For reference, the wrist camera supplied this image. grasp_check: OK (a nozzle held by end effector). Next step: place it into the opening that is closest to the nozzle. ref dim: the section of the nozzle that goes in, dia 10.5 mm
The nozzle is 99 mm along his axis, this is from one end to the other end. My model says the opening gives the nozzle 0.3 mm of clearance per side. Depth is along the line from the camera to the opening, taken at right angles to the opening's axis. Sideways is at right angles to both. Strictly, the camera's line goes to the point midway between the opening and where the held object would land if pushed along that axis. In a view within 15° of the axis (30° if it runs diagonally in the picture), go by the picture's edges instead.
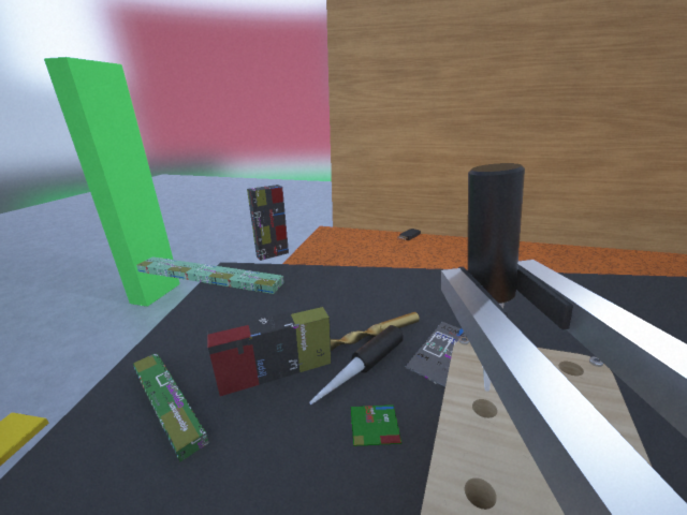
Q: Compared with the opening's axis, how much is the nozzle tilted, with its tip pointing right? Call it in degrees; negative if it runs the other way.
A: +1

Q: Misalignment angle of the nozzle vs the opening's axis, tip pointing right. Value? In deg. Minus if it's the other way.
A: +1

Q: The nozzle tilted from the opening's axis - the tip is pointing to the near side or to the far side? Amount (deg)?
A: Far side, 1 degree
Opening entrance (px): [484, 408]
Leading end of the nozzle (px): [487, 389]
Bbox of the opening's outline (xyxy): [472, 399, 497, 418]
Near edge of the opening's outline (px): [483, 417]
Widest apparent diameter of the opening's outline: 26 px
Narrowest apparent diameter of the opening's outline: 17 px
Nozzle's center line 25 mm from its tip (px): [488, 345]
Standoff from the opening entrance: 12.8 mm
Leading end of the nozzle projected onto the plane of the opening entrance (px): [485, 410]
